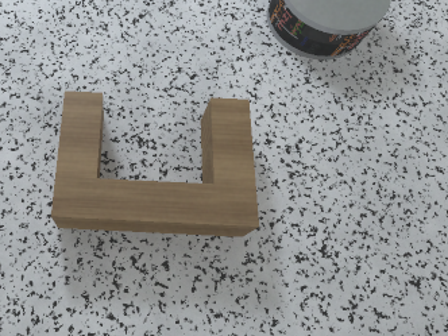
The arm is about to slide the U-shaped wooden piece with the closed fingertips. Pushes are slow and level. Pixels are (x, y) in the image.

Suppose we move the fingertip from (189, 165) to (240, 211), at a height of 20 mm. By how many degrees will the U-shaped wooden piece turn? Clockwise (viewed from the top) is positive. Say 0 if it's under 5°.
14
